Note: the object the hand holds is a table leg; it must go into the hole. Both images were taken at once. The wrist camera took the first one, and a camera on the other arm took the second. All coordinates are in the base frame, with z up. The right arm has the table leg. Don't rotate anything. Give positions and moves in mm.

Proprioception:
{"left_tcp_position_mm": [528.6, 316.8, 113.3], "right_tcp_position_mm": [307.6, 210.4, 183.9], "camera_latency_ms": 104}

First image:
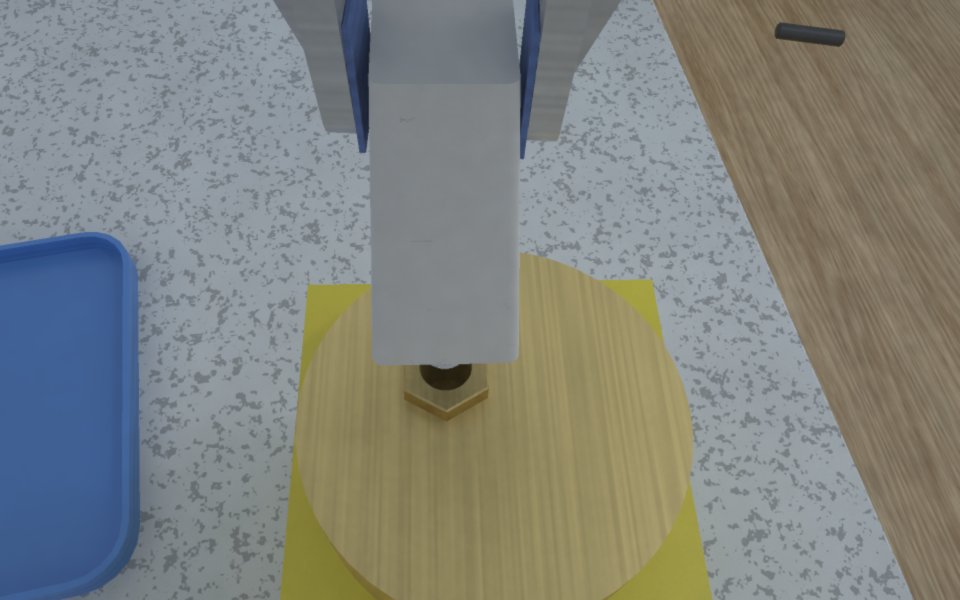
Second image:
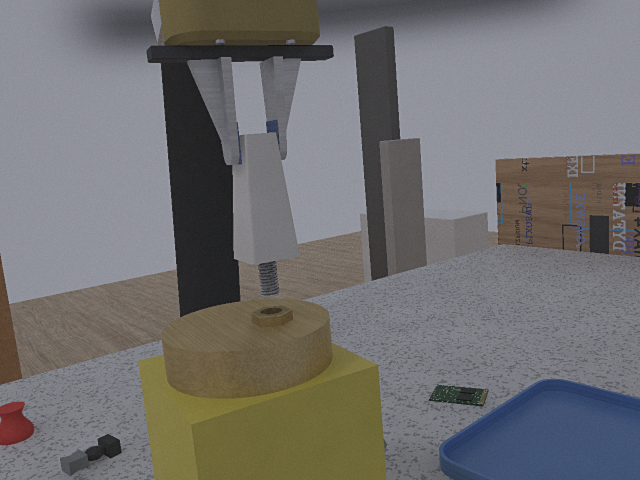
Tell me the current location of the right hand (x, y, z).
[307.6, 210.4, 183.9]

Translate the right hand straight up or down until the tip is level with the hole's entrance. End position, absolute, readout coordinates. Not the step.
[307.6, 210.4, 175.2]
